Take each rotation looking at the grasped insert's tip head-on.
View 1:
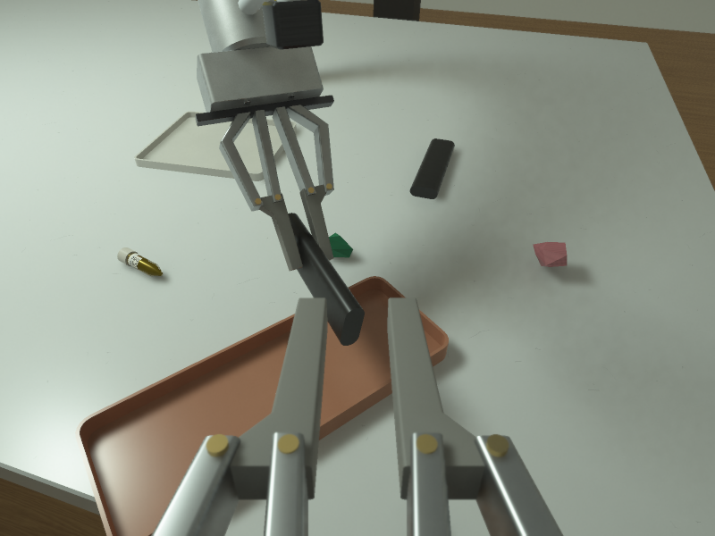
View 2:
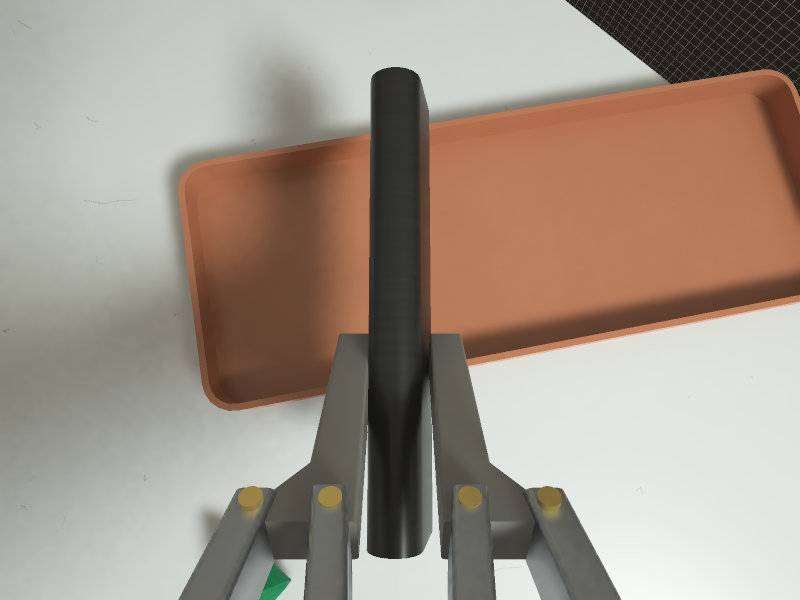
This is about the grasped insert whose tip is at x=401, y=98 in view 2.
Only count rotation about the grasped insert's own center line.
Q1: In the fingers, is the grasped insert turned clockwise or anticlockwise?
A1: clockwise
